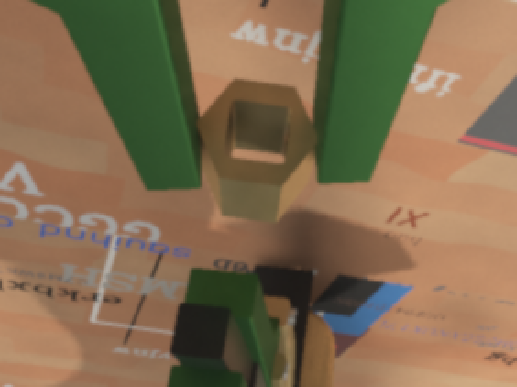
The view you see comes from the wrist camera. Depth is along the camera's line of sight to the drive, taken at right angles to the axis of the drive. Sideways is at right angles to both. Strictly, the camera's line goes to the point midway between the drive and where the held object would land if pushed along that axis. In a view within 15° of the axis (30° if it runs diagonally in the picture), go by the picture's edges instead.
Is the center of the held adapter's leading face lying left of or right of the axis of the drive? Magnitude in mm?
right, 19.1 mm

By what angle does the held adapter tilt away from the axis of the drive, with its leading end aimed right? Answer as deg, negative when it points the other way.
-4

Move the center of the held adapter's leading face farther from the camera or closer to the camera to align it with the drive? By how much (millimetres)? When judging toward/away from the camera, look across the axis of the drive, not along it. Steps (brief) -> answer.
Leading end at (255, 176), drive at (200, 330)
Gap along the axis ≈ 1.9 mm
Pushed straight on, it lands at (256, 180)
Its miss has a component of 121.6 px farther from the camera
Scale that way ≈ 5.11 px/mm
Offset = 121.6 / 5.11 = 23.8 mm
=> closer, 23.8 mm

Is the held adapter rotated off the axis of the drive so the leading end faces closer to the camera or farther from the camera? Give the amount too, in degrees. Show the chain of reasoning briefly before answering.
Leading end at (255, 176)
20 mm back along its center line: (257, 137)
If it were straight, that would be at (244, 125)
The difference has a component of 14.7 px closer to the camera
At about 5.43 px/mm, that's 14.7 / 5.43 = 2.7 mm
Its tail end leans asin(2.7 / 20) = 8° that way, so its leading end points farther from the camera
=> farther, 8 deg
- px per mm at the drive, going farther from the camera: 5.5
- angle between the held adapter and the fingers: 6 deg
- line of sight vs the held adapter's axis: 18 deg
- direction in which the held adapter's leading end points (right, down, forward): [-0.10, 0.27, 0.96]
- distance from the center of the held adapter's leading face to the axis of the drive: 30.5 mm
